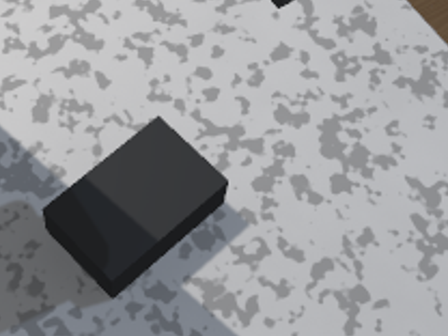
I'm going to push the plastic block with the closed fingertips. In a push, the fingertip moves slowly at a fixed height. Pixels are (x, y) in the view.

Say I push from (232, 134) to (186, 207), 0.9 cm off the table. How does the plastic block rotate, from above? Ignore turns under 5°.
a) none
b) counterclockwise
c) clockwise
c
